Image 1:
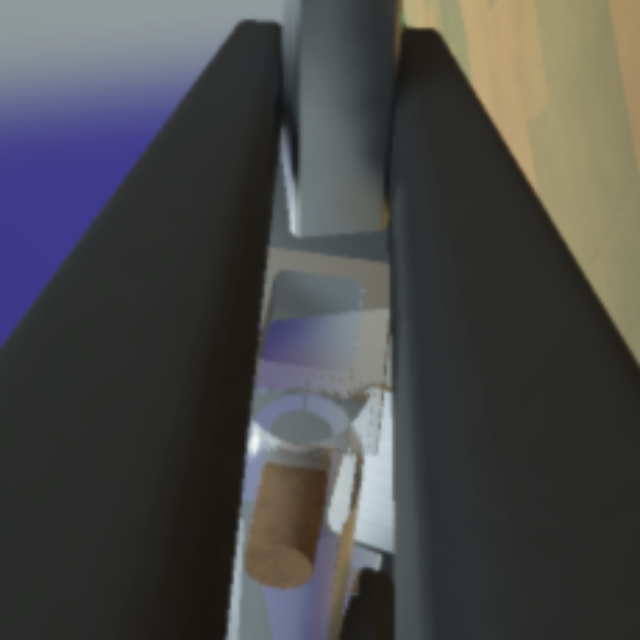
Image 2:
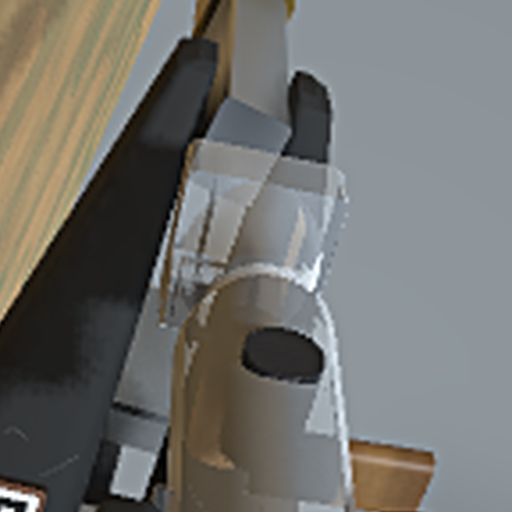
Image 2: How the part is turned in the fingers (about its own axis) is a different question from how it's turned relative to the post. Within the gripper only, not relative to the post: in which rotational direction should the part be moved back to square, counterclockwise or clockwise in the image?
Counterclockwise
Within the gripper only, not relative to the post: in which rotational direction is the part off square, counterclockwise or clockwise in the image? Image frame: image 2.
Clockwise
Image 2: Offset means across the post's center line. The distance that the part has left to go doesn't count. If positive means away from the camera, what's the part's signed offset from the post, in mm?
+1.5 mm
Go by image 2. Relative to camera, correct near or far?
Near
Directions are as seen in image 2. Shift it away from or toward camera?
Toward
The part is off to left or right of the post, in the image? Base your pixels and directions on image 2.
Right
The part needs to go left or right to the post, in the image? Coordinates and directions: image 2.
Left
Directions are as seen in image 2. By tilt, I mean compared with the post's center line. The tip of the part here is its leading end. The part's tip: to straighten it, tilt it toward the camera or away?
Away, by 4°.
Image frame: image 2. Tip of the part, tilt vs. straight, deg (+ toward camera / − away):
4°
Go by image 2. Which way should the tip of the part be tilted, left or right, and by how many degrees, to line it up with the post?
Right, 2 degrees
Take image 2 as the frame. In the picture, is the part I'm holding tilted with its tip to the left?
Yes
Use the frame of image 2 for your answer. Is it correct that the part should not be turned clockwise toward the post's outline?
No
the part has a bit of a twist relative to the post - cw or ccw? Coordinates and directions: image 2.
ccw
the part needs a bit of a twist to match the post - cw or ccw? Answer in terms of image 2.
cw
